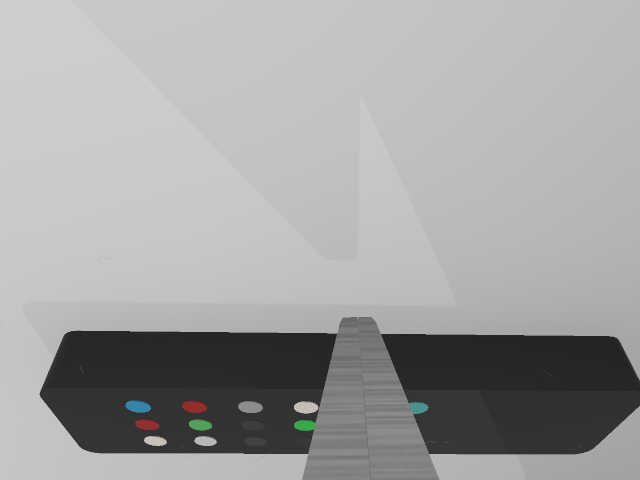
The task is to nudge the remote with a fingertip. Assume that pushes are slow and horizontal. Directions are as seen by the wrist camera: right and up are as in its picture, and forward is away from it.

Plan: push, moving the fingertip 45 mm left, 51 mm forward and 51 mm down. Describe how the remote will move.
It slides, and turns counterclockwise by about 30° (seen from above).
